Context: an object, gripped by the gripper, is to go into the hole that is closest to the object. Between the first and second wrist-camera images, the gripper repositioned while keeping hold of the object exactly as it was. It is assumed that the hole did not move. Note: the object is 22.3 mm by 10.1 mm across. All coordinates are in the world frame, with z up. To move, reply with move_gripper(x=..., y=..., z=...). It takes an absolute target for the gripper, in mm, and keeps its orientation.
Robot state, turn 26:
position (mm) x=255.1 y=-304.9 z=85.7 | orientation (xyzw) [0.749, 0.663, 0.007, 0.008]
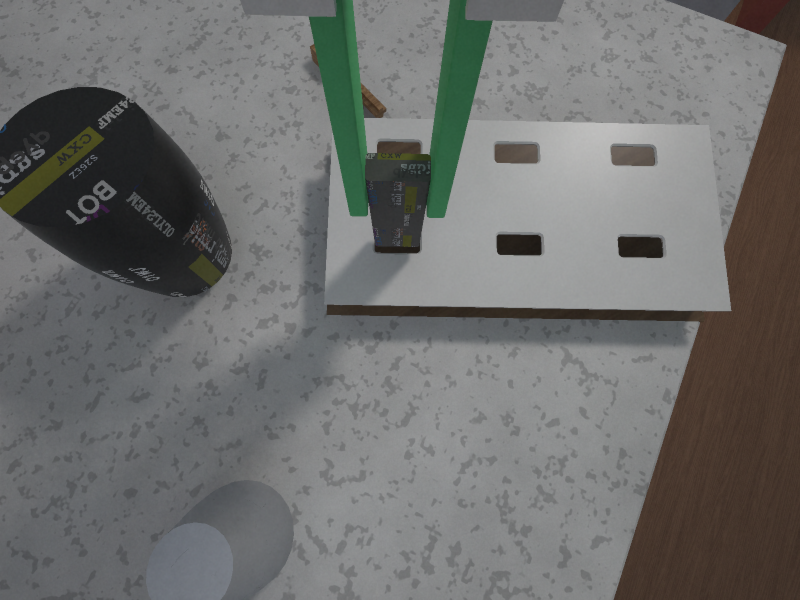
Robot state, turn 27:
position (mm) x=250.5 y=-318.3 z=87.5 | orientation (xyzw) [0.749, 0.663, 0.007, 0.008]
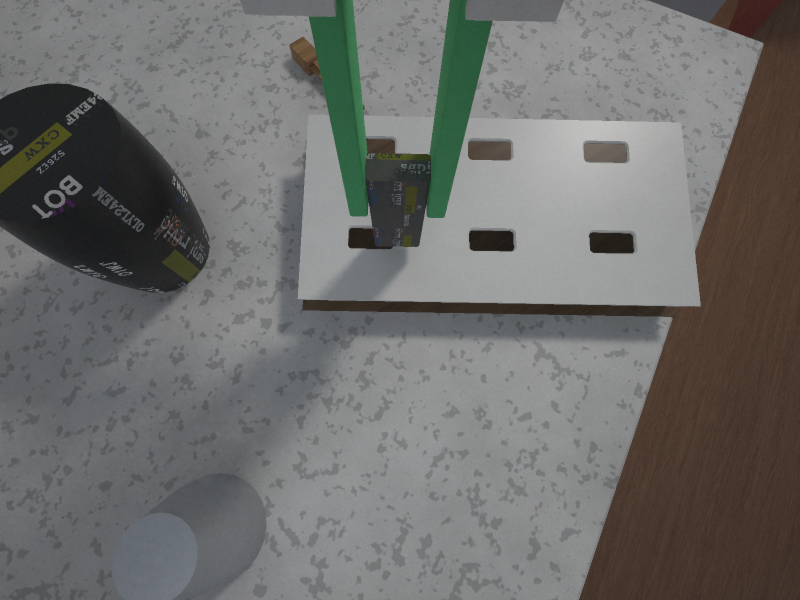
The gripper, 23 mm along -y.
move_gripper(x=250.5, y=-341.3, z=87.5)
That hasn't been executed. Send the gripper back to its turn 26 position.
move_gripper(x=255.1, y=-304.9, z=85.7)
